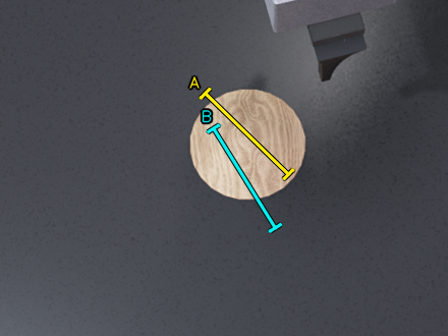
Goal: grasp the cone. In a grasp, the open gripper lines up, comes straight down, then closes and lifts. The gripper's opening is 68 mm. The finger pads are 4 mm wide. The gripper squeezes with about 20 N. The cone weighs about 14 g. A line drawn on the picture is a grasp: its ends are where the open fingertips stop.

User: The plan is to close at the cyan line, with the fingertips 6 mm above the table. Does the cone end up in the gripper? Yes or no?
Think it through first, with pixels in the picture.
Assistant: Open fingertips: [213, 128] and [275, 227]
Way in: a finger hits the cone at [215, 125].
Answer: No
